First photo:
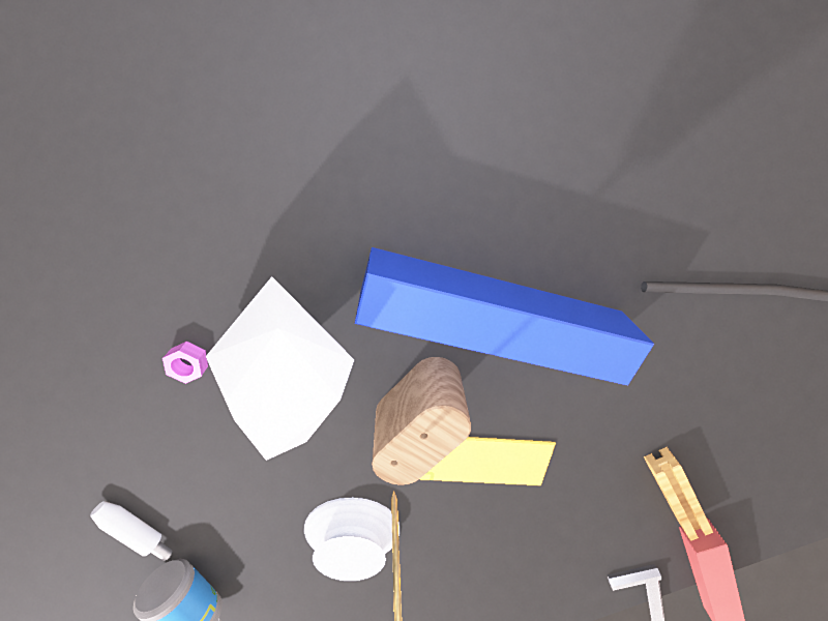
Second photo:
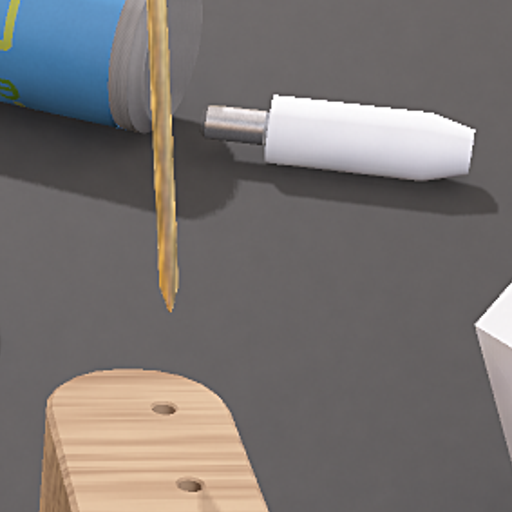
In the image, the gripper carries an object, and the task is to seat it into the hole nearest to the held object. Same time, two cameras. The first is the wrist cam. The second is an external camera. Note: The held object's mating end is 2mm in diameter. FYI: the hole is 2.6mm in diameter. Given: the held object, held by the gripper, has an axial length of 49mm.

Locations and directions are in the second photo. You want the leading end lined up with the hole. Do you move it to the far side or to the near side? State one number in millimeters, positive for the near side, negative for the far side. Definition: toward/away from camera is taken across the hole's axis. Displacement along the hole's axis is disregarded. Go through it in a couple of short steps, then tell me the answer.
The second photo: leading end at (170, 311), hole at (164, 407)
The first photo: leading end at (393, 491), hole at (394, 463)
Let g be the gap along the axis, d the offset away from the second photo's camera, and s the offset to the right in the second photo
s ≈ -0.3 mm
In the second photo it looks 10.4 mm out along the axis: 0.88 g + 0.47 d = 10.4
In the first photo it looks 0.0 mm across the axis (right is positive): -0.77 d - 0.64 s = 0.0
Solving: g = 11.7 mm, d = 0.2 mm
Answer: 0.2
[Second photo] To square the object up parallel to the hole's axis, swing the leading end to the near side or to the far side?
far side
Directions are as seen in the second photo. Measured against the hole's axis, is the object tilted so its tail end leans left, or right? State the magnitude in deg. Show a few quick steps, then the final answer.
Leading end at (170, 311)
30 mm back along its center line: (158, 44)
If it were straight, that would be at (195, 49)
The difference has a component of 37.2 px left
At about 9.79 px/mm, that's 37.2 / 9.79 = 3.8 mm
Its tail end leans asin(3.8 / 30) = 7° that way, so its leading end points right
Answer: left, 7°
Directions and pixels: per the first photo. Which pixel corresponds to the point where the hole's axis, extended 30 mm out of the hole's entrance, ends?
(393, 541)
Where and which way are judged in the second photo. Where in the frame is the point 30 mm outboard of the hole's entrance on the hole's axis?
(188, 156)
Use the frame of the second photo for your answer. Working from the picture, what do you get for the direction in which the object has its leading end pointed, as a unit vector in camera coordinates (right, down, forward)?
[0.11, 0.89, 0.44]
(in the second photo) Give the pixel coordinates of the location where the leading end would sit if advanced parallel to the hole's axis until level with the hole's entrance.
(161, 406)
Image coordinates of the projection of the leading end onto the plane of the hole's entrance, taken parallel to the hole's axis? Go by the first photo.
(394, 464)
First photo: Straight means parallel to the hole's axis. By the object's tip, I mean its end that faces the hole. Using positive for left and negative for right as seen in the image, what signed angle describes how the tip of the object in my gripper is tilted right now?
2°
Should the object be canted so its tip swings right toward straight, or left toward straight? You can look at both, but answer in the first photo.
Right
